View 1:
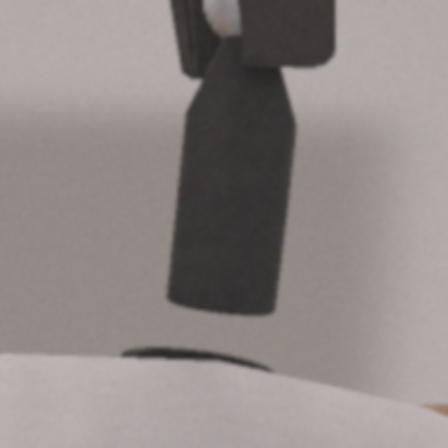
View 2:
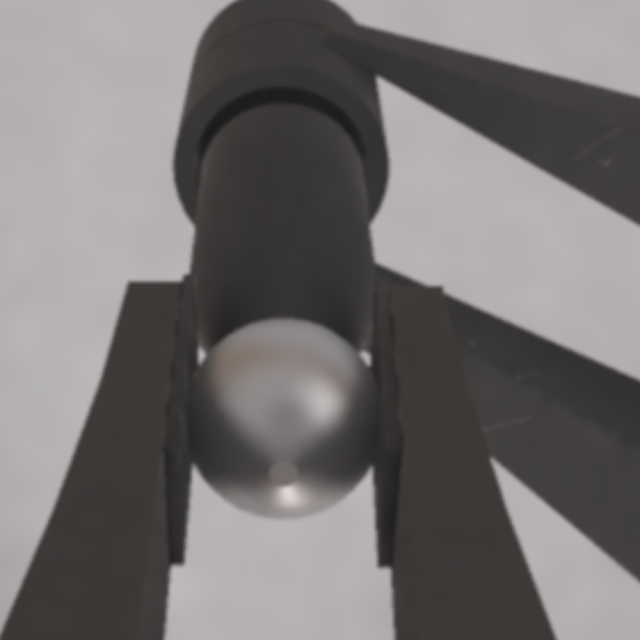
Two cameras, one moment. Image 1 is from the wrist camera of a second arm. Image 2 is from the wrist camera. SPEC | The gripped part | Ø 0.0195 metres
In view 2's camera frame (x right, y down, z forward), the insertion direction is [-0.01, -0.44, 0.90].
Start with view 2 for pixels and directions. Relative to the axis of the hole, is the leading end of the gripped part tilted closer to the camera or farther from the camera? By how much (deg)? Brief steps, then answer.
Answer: If it were straight, the gripped part would be seen about 22° from end-on
It's seen about 23° from end-on
Its tail end leans 23 - 22 = 1° farther from the camera, so its leading end points closer to the camera
Answer: 1 degree closer
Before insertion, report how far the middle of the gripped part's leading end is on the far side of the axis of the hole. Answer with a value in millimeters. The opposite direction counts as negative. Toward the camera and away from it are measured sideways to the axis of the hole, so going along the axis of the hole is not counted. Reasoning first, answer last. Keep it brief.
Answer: View 2: leading end at (282, 179), hole at (281, 170)
View 1: leading end at (220, 306), hole at (198, 363)
Let g be the gap along the axis, d the offset away from view 2's camera, and s the offset to the right in view 2
s ≈ 0.2 mm
In view 2 it looks 1.1 mm out along the axis: 0.36 g + 0.93 d = 1.1
In view 1 it looks 10.5 mm out along the axis: 0.98 g - 0.09 d - 0.17 s = 10.5
Solving: g = 10.5 mm, d = -2.9 mm
Answer: -2.9
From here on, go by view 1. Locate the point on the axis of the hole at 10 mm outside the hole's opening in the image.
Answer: (205, 307)
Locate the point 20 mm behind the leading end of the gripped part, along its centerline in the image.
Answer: (233, 193)
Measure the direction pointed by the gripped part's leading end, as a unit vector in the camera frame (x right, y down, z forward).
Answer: [-0.10, 0.96, 0.25]
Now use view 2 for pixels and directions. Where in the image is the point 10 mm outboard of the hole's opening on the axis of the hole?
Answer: (280, 200)
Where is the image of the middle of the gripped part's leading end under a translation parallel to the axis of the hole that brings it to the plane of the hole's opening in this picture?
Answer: (283, 148)
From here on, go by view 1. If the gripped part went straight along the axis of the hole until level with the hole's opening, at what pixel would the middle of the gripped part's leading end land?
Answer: (213, 364)
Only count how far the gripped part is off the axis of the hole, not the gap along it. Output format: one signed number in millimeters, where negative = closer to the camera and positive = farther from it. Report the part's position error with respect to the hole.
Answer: 1.2
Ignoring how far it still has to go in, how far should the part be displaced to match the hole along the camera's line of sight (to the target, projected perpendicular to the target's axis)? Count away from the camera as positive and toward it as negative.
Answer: -1.2 mm
